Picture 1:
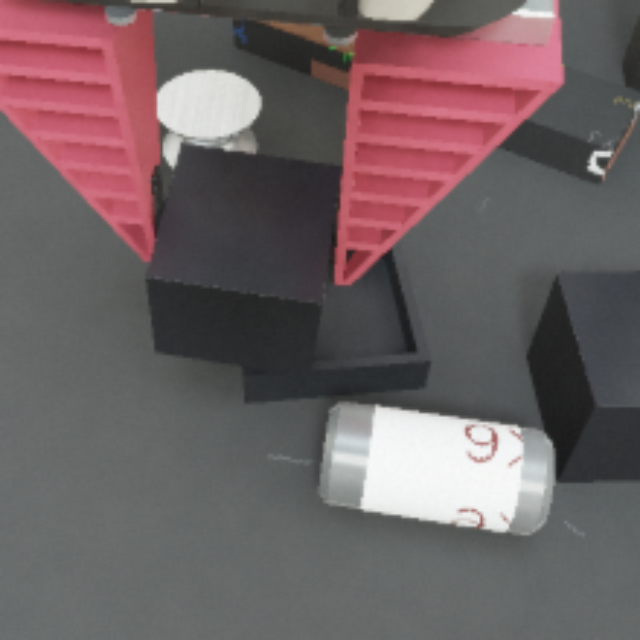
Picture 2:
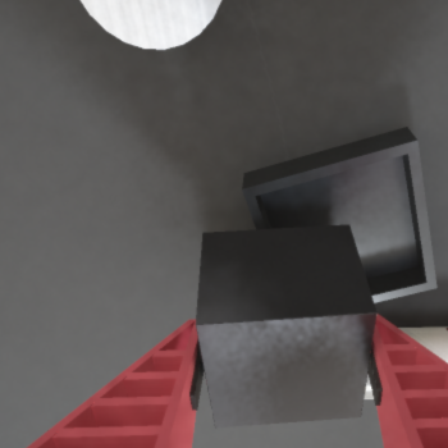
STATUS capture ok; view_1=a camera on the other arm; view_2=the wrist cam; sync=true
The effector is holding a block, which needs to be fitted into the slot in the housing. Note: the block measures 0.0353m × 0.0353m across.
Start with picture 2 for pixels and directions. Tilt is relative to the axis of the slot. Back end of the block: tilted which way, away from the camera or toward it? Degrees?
Away from the camera, 8°
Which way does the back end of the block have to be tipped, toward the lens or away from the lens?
Toward the lens
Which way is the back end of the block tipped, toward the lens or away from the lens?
Away from the lens
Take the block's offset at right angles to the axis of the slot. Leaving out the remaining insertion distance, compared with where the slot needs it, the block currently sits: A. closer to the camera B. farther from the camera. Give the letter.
B
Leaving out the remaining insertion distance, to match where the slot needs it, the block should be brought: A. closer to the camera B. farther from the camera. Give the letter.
A
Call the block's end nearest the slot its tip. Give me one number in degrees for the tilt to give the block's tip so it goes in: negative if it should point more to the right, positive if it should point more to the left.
-2°
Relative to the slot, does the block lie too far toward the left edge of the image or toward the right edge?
It lies too far toward the left edge.
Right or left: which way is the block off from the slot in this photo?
It's off to the left.
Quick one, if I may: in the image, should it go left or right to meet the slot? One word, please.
right
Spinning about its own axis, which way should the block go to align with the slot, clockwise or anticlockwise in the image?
It should go anticlockwise.
